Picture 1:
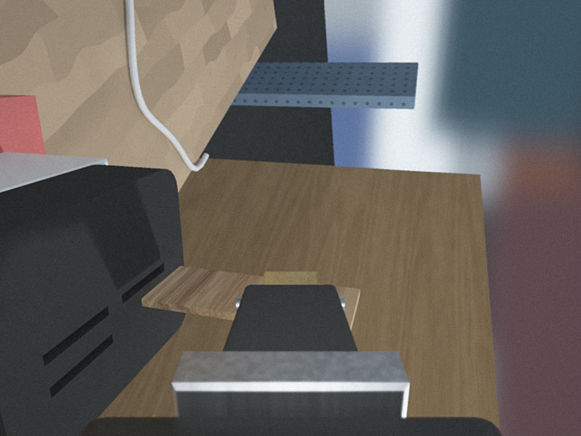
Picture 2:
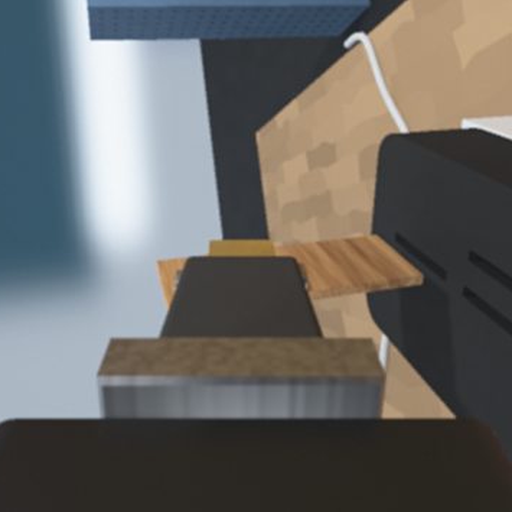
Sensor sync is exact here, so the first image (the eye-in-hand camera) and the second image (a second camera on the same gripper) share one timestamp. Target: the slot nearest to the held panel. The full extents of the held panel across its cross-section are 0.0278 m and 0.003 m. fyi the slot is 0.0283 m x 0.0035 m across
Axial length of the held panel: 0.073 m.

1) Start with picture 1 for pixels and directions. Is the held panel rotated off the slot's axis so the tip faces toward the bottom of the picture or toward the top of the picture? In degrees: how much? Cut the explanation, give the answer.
0 degrees
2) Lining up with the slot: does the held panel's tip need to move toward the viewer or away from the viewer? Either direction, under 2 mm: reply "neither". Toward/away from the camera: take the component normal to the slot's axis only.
neither
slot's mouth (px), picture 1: (144, 281)
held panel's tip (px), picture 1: (162, 284)
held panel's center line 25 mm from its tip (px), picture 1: (223, 293)
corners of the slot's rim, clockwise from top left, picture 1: (121, 295), (163, 262), (164, 270), (122, 303)
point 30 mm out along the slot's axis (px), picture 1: (216, 292)
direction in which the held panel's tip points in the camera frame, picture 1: [-0.97, -0.09, 0.24]
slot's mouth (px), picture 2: (418, 255)
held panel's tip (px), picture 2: (397, 257)
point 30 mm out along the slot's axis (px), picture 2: (331, 267)
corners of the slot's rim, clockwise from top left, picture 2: (395, 231), (447, 271), (445, 282), (394, 240)
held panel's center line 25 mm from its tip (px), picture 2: (323, 267)
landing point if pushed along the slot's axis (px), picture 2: (418, 254)
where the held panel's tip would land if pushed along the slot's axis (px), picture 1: (144, 282)
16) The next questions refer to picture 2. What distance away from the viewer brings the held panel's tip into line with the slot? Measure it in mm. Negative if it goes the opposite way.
0
